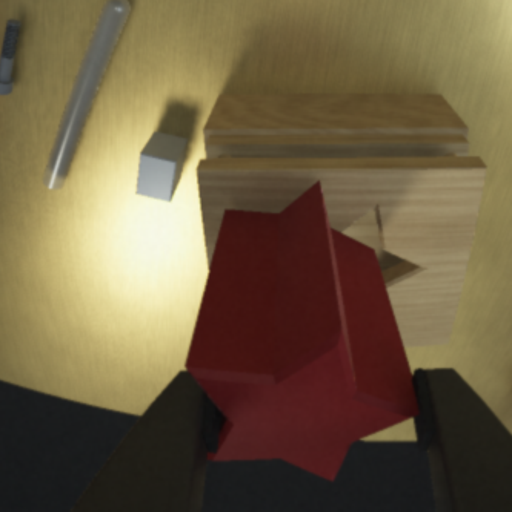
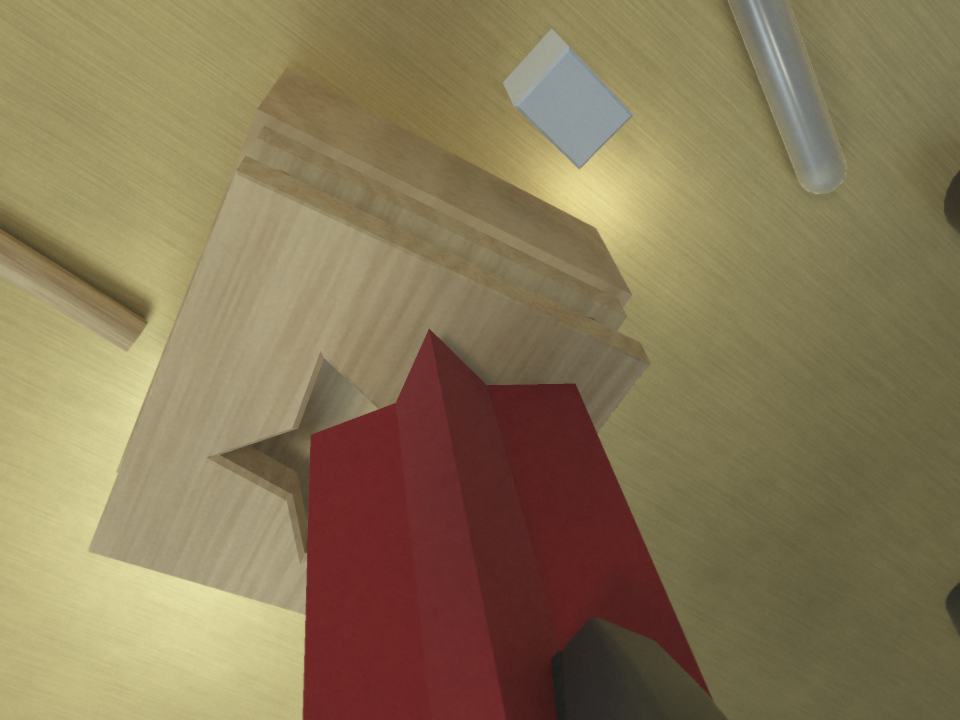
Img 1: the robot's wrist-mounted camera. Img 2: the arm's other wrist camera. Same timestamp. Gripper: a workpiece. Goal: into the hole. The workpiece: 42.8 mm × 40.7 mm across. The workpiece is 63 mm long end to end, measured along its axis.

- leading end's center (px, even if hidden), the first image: (293, 248)
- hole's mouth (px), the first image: (346, 271)
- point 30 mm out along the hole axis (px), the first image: (356, 345)
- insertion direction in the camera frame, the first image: [-0.01, -0.41, 0.91]
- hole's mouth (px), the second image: (354, 472)
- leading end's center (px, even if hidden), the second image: (449, 436)
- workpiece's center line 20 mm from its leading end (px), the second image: (466, 526)
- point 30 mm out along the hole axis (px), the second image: (340, 610)
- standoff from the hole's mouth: 2.3 mm
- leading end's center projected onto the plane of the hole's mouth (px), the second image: (448, 428)
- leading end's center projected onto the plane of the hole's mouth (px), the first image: (293, 244)
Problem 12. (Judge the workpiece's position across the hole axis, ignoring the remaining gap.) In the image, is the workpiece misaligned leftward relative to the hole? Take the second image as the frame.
No
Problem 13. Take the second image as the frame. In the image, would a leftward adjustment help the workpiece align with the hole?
Yes
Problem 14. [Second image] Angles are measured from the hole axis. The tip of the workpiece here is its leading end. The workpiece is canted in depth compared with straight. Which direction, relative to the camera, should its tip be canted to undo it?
Away from the camera
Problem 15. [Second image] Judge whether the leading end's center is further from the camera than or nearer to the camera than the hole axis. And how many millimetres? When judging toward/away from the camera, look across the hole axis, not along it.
9.7 mm nearer
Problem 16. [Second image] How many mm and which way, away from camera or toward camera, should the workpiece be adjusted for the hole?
9.7 mm away from the camera.
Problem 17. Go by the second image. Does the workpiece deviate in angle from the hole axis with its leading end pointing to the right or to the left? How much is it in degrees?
5° left
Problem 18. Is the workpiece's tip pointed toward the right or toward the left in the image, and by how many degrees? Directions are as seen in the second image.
Toward the left, 5°
